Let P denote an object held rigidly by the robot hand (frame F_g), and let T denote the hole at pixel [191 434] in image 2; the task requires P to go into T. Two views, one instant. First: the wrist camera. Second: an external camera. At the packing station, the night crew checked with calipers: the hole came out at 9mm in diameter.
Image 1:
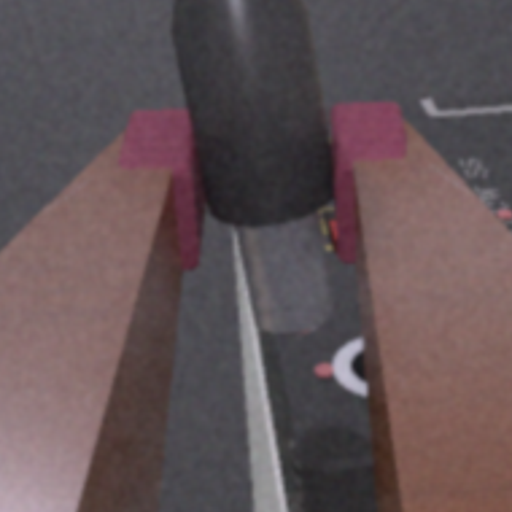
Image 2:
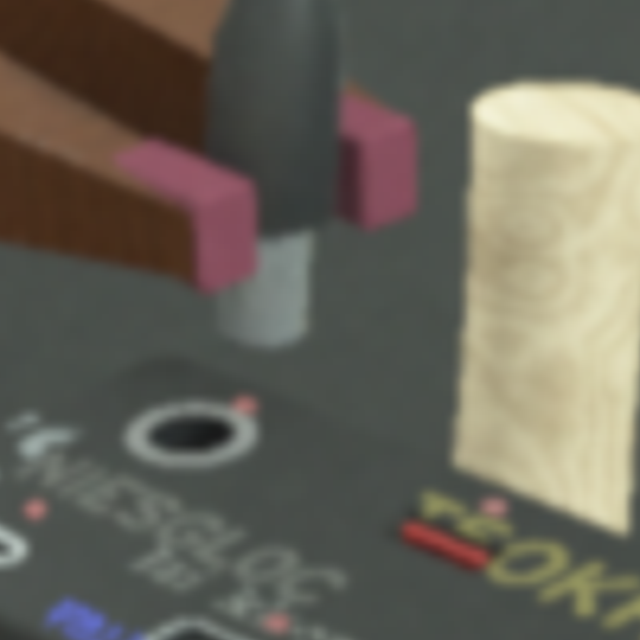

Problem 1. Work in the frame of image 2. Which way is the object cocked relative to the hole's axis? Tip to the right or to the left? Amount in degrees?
Left, 6°
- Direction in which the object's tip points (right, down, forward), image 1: [0.13, 0.88, 0.46]
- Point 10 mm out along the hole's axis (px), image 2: (185, 345)
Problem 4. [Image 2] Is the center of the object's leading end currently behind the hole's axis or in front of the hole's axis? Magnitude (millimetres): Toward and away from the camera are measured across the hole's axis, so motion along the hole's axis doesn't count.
Behind, 7.1 mm
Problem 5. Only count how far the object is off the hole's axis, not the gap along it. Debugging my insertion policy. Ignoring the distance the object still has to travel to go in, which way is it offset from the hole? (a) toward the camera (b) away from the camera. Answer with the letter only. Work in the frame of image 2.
b
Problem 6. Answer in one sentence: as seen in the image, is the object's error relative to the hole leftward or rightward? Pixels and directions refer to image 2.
Its error is rightward.
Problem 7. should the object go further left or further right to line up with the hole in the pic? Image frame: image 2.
further left
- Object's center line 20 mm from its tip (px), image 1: (262, 140)
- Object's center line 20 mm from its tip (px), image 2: (271, 154)
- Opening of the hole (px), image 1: (392, 365)
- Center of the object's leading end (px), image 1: (295, 321)
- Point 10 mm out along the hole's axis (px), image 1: (391, 283)
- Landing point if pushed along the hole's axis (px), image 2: (262, 397)
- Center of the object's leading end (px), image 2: (259, 339)
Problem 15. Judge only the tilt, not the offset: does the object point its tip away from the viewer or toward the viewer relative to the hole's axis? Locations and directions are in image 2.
Toward
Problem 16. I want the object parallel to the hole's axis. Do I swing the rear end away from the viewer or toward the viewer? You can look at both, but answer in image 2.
Toward
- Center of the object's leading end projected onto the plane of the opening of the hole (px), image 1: (298, 376)
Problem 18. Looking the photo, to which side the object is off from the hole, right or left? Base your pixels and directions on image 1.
Left
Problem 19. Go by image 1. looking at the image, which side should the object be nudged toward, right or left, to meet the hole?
right
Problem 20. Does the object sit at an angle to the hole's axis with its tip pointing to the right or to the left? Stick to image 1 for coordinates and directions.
Right
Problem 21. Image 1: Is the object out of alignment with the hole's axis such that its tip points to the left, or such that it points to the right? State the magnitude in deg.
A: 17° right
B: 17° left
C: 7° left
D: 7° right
D
